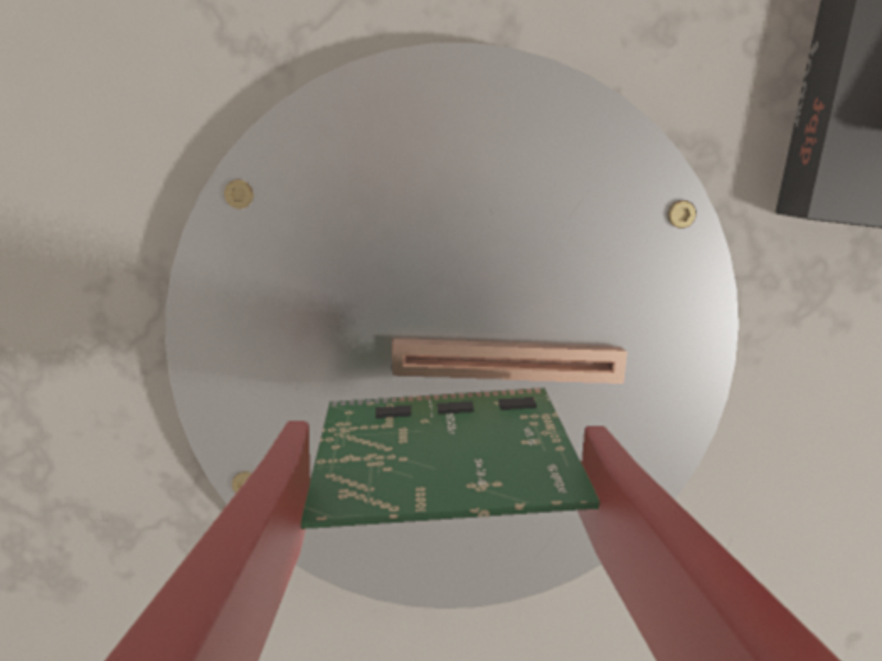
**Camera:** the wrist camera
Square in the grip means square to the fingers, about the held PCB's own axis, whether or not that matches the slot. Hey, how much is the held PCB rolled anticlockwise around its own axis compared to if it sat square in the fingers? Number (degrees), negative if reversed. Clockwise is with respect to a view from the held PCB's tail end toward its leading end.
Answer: 5

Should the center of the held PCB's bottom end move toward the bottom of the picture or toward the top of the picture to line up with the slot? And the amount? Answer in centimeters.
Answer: 0.59 cm up

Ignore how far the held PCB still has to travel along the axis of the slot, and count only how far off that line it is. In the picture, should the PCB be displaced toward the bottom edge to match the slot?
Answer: No

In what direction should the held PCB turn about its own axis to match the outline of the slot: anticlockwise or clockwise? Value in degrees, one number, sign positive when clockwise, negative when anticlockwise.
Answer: 6

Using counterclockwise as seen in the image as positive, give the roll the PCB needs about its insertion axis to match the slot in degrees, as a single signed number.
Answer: -6

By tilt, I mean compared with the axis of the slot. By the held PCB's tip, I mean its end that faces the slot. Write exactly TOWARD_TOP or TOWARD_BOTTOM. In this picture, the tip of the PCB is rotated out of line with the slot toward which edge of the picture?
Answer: TOWARD_TOP

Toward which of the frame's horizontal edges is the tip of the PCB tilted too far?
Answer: Toward the top edge

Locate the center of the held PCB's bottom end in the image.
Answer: [437, 397]

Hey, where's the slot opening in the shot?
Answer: [509, 363]

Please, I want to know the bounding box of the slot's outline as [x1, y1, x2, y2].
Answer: [405, 356, 613, 371]

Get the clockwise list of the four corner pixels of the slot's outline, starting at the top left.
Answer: [405, 356], [613, 362], [612, 371], [405, 364]

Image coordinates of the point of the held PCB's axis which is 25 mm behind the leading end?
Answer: [441, 432]

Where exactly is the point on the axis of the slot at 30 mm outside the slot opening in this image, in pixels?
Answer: [527, 394]

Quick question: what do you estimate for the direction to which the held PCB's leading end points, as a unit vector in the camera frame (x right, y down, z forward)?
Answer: [-0.04, -0.36, 0.93]

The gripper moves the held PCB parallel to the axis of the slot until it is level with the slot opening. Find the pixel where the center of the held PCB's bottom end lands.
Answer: [435, 388]
